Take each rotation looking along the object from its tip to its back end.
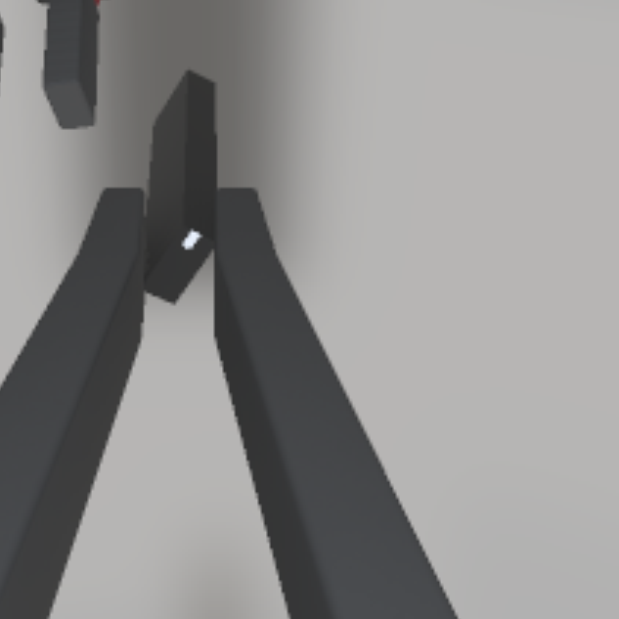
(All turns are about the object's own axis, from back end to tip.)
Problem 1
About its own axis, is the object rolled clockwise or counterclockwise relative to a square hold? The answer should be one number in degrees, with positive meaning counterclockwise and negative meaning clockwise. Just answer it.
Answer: 30

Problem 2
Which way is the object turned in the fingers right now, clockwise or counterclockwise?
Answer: counterclockwise
